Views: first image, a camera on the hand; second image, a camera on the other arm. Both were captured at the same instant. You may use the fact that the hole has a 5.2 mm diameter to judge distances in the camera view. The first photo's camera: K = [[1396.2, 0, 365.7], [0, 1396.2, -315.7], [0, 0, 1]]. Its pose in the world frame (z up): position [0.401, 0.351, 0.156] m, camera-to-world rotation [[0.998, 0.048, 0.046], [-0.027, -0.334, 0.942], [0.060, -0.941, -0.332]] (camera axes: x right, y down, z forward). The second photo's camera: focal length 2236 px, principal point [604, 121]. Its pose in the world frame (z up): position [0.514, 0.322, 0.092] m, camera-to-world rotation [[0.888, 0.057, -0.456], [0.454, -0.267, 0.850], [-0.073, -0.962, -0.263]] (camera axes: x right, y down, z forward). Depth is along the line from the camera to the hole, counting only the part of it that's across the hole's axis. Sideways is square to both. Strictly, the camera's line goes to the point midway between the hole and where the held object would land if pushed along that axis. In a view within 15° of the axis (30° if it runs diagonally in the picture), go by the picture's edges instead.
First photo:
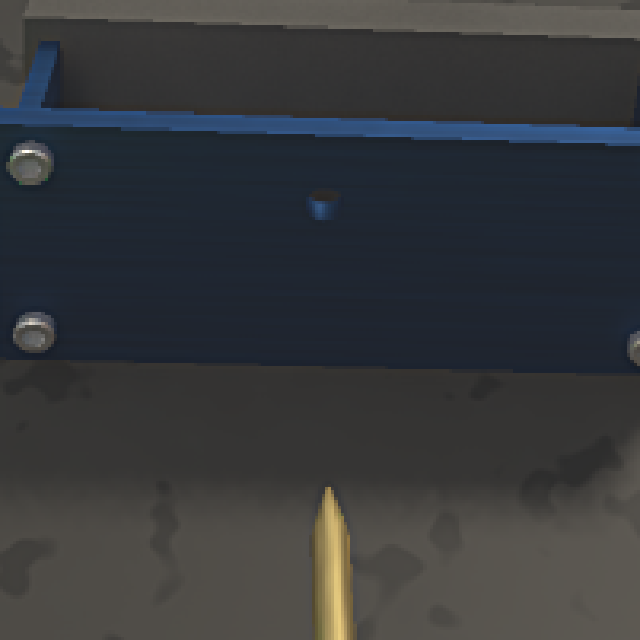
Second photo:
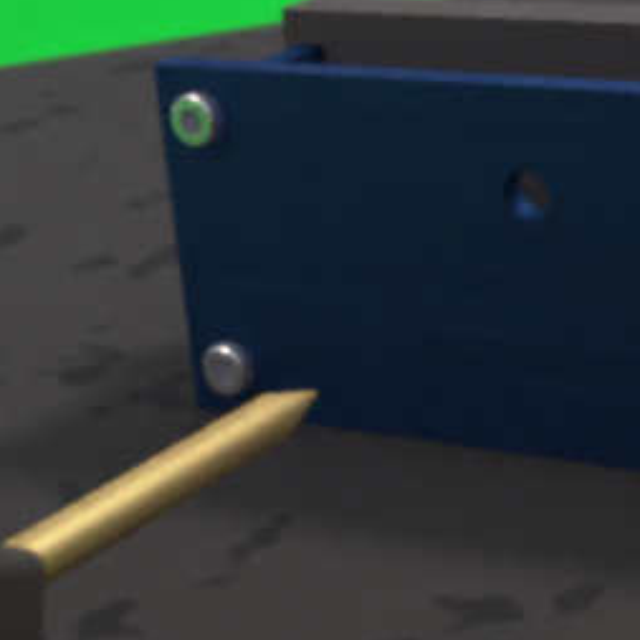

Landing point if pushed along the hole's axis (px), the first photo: [327, 236]
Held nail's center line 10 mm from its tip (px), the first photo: [331, 570]
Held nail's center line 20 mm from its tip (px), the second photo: [170, 478]
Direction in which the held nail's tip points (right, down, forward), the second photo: [0.43, -0.22, 0.88]
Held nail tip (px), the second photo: [313, 393]
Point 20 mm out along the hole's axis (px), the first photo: [324, 318]
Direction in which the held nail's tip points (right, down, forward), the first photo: [-0.06, -0.28, 0.96]

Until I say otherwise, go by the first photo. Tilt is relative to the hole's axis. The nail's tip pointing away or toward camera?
away

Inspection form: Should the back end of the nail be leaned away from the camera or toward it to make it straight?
The back end should be leaned 3° away from the camera.
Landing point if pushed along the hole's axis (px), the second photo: [536, 247]
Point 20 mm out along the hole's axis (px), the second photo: [418, 261]
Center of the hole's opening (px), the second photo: [525, 196]

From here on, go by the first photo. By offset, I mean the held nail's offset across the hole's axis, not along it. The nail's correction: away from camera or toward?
Toward the camera.

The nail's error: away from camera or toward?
Away from the camera.

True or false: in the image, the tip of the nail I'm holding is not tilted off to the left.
False

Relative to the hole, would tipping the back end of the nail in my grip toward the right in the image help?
No
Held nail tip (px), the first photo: [328, 488]
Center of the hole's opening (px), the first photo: [324, 204]
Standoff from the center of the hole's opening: 39 mm

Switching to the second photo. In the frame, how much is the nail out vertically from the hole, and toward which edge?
5 mm, toward the bottom edge

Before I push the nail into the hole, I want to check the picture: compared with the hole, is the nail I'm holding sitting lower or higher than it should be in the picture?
lower

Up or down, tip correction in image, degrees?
Up 2°
